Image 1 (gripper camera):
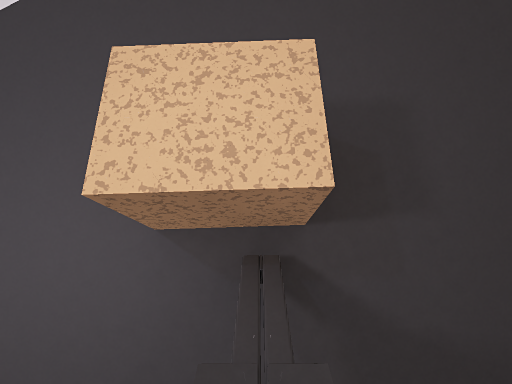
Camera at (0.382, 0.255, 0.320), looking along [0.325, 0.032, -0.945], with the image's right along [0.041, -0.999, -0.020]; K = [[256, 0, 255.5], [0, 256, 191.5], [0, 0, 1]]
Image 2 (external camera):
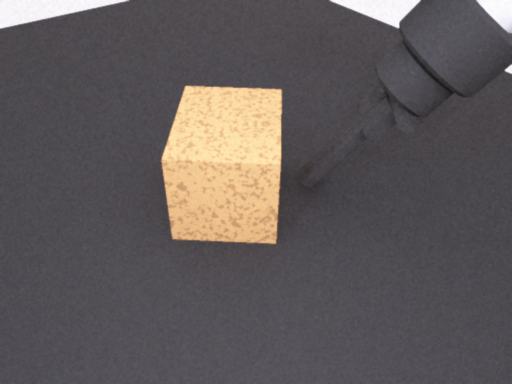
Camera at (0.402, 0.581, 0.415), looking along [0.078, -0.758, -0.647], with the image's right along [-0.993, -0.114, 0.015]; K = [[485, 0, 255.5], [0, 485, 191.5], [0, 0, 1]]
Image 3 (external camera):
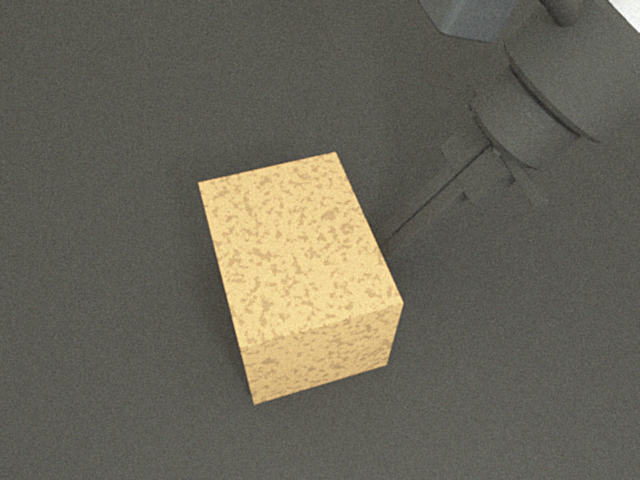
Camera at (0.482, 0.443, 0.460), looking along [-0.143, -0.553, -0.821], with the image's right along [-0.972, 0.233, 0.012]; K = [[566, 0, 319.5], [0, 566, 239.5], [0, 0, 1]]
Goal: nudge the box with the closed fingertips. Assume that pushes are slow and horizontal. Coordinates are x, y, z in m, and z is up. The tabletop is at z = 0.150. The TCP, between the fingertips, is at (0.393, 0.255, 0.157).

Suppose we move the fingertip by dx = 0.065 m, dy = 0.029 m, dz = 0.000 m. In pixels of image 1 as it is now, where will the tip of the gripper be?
(223, 164)

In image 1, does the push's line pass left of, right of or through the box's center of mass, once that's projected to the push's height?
Through it

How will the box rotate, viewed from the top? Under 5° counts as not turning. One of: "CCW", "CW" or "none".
none
